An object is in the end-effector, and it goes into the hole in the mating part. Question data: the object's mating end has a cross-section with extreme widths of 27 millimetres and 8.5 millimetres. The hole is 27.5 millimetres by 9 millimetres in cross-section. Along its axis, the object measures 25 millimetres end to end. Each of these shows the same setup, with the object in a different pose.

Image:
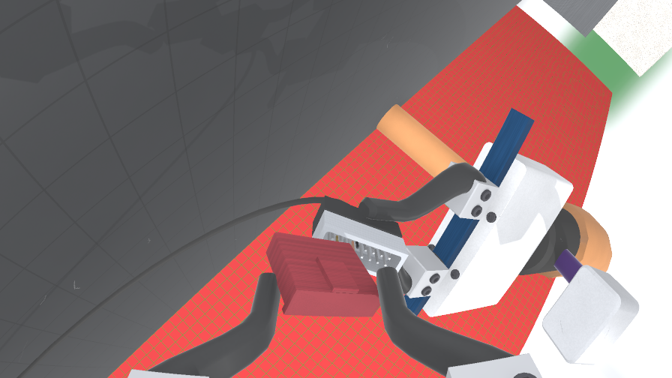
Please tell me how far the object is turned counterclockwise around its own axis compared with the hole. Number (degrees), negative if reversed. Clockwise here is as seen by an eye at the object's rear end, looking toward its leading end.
-1
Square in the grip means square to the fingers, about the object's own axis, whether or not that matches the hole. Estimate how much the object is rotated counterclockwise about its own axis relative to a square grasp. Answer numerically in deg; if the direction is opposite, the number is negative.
-29
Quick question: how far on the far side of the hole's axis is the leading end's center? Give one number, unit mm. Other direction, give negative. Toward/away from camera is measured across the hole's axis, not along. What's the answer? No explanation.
-7

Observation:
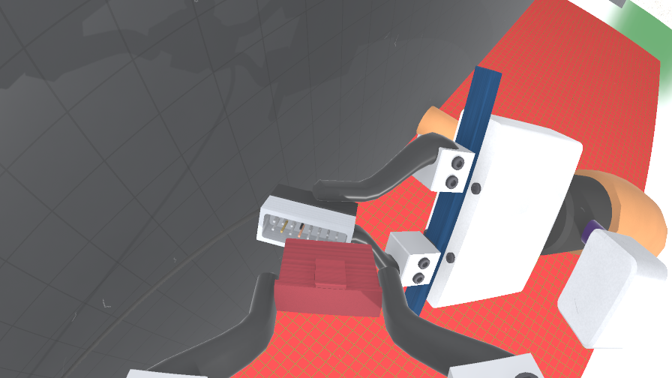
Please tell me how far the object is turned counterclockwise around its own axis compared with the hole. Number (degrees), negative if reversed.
6
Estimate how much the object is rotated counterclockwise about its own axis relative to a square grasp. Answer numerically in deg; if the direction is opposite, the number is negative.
-8
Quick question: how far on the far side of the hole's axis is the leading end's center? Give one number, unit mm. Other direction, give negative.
1
